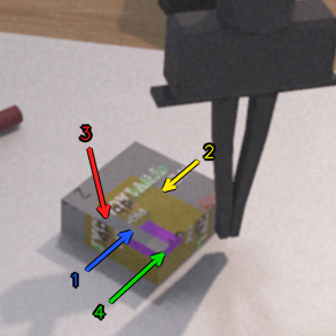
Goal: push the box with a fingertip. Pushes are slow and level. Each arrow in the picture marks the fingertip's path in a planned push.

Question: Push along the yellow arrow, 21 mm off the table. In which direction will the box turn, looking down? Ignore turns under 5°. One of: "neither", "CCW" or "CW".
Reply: neither
